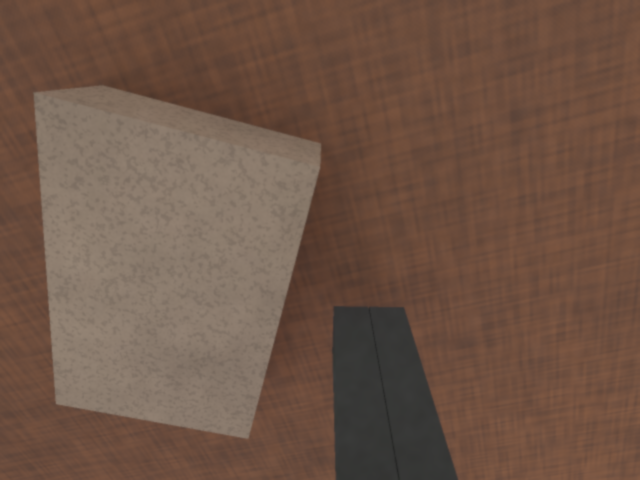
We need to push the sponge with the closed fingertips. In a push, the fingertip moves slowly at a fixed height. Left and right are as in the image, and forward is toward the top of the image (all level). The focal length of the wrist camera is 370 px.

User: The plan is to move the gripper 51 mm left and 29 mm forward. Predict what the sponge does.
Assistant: It slides, and turns counterclockwise by about 25° (seen from above).
